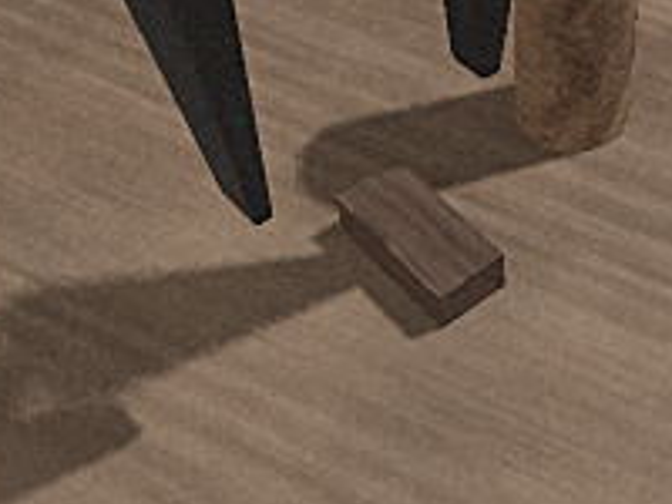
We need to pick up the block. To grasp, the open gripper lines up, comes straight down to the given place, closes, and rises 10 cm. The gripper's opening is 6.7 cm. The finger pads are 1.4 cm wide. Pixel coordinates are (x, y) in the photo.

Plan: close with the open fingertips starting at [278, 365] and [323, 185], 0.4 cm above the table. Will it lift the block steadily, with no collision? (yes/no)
no
